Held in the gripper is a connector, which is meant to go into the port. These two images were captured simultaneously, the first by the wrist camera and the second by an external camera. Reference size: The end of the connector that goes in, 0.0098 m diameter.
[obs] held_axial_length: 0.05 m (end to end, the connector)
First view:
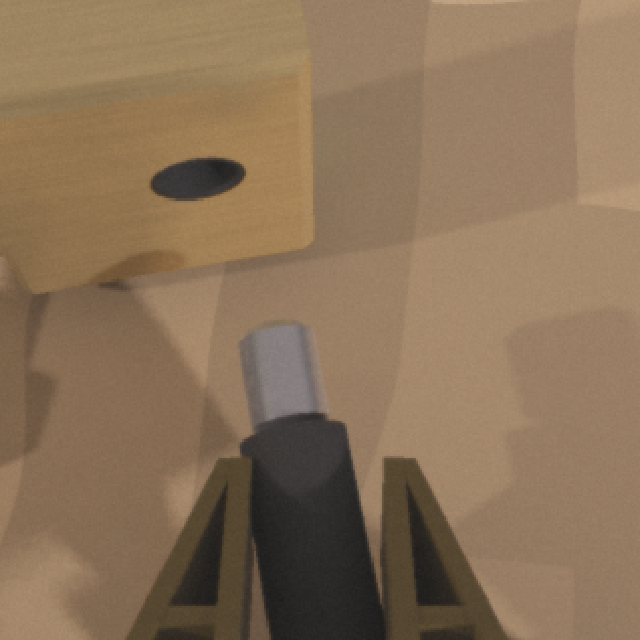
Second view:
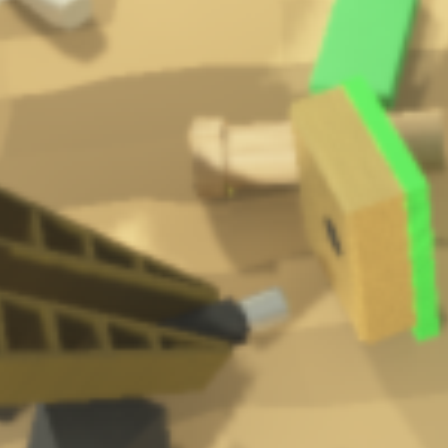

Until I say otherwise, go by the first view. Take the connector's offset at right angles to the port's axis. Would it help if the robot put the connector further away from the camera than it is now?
No
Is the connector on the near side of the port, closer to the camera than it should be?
No
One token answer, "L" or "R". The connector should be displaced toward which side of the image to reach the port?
L
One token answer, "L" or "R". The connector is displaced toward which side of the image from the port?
R
